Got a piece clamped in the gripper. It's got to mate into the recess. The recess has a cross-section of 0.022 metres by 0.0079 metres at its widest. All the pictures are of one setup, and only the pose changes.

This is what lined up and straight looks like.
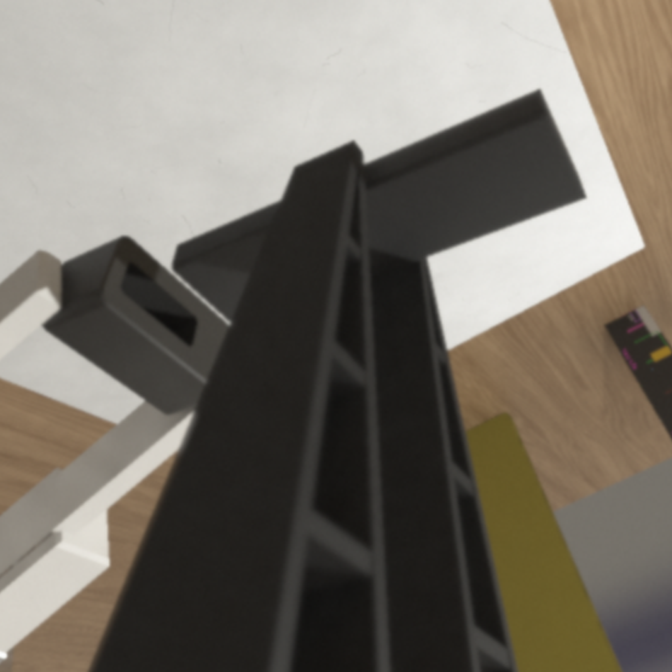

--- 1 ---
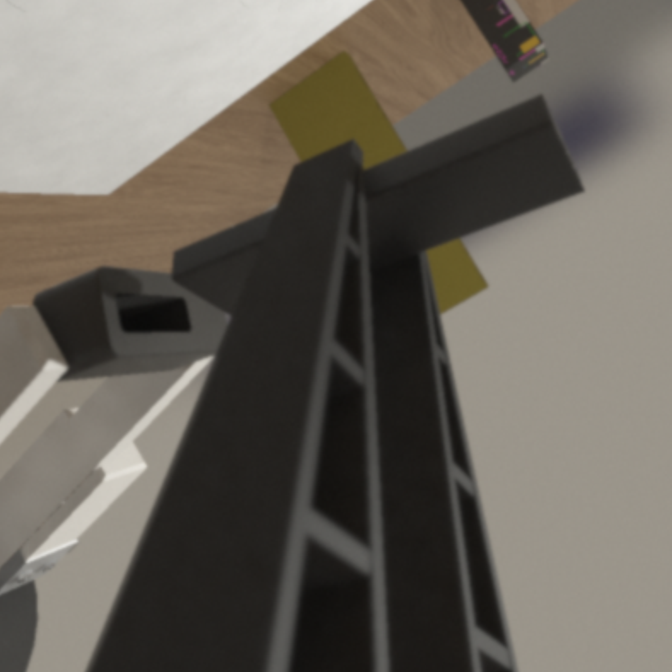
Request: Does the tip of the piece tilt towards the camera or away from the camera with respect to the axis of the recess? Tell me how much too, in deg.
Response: Away, 1.9 degrees
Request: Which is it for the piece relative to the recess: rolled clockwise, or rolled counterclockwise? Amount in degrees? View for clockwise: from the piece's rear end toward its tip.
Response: Clockwise, 22.4 degrees
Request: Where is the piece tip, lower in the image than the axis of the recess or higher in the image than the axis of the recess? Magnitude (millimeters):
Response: Higher, 1.3 mm
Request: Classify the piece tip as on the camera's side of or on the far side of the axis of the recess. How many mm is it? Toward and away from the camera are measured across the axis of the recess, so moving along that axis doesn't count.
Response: Far side, 1.8 mm

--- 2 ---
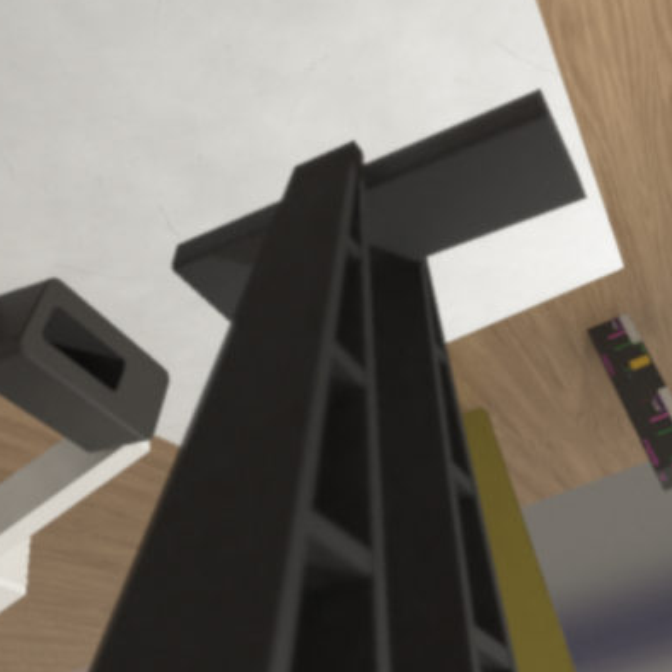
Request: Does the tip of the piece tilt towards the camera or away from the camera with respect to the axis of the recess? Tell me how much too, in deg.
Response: Away, 0.3 degrees
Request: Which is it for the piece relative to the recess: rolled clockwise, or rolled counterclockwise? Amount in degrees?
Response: Counterclockwise, 0.1 degrees
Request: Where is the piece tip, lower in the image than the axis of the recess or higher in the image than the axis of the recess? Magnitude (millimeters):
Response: Higher, 5.5 mm
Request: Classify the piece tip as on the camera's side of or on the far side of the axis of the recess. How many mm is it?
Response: Far side, 6.1 mm

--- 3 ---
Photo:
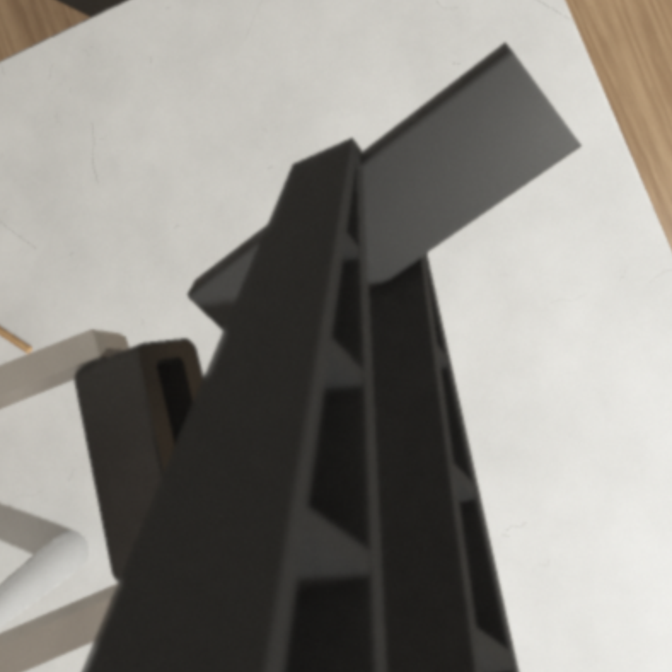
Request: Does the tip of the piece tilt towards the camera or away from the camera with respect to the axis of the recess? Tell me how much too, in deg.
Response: Towards, 1.1 degrees
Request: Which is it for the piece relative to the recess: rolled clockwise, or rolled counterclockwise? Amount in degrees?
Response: Counterclockwise, 36.6 degrees
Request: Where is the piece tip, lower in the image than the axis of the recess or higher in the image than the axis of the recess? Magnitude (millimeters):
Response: Higher, 13.3 mm
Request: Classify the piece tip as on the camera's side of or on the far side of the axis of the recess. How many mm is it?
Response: Far side, 6.5 mm

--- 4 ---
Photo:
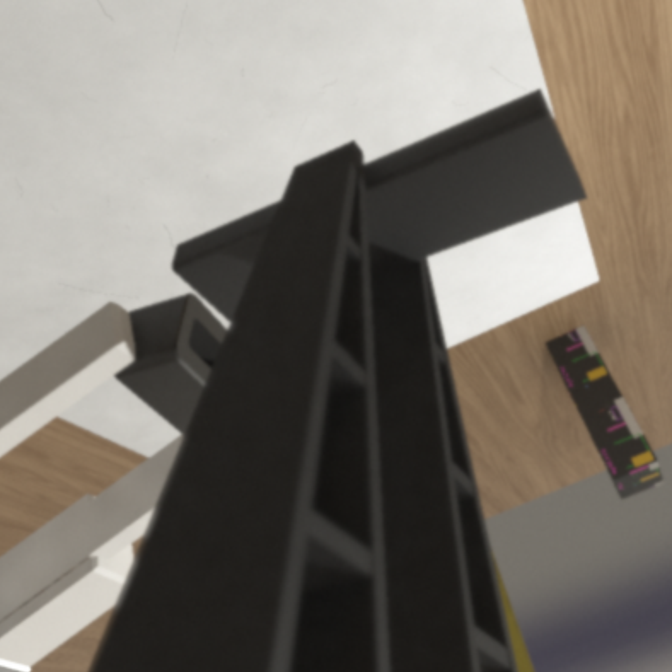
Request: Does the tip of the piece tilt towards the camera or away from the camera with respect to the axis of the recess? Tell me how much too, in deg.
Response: Away, 4.5 degrees
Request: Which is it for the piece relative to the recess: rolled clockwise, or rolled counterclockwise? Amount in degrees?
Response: 0.0 degrees
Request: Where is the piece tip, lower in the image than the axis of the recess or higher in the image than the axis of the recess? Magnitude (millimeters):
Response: Higher, 14.9 mm
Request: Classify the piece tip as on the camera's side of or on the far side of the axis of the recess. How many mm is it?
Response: Camera's side, 16.9 mm

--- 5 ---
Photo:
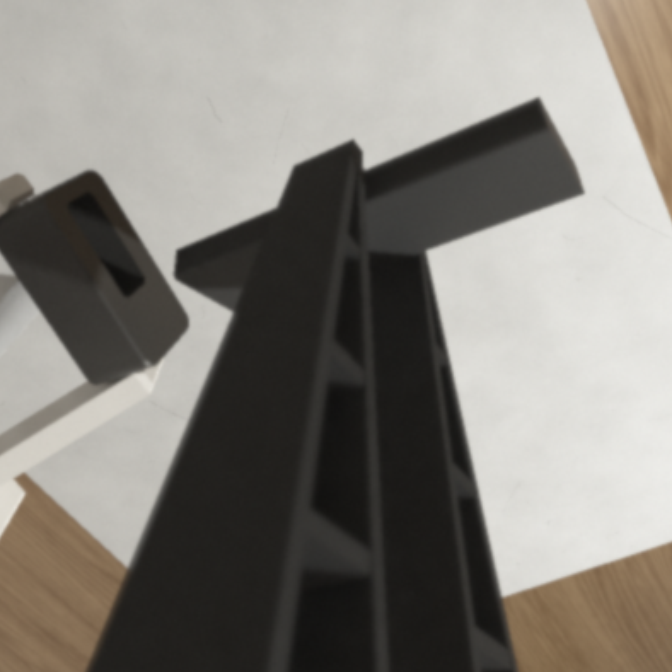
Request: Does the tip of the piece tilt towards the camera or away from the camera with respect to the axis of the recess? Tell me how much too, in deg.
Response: Towards, 0.9 degrees
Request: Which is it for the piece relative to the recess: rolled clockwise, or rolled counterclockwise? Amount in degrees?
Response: Counterclockwise, 36.1 degrees
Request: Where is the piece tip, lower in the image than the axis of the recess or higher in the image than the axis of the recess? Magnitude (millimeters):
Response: Lower, 15.1 mm
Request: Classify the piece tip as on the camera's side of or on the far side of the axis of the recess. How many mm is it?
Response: Far side, 6.9 mm

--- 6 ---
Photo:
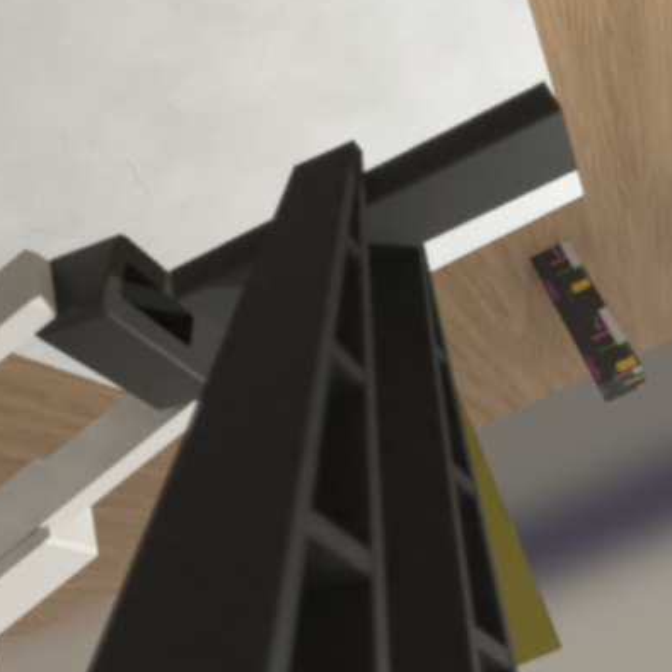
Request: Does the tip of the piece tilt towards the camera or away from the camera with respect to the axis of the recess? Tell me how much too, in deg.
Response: Towards, 4.9 degrees
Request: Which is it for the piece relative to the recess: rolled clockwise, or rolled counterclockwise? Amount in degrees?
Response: Counterclockwise, 11.1 degrees
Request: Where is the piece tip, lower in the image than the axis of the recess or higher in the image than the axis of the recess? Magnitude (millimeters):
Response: Lower, 2.1 mm

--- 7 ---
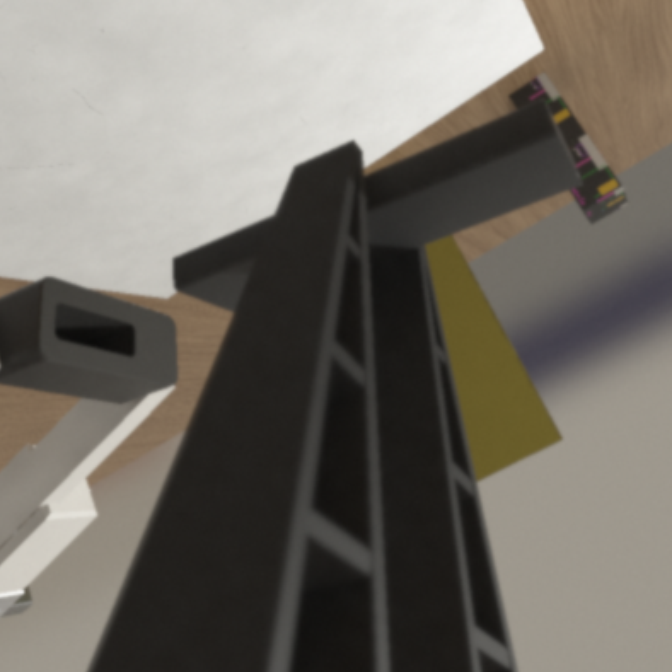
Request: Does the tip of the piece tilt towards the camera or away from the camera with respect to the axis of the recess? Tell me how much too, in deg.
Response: Away, 0.1 degrees
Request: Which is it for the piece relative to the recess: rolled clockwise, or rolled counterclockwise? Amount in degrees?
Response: 0.0 degrees
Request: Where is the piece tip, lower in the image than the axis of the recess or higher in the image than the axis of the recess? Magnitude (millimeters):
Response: Lower, 0.1 mm
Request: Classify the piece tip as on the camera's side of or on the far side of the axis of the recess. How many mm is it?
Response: 0.0 mm
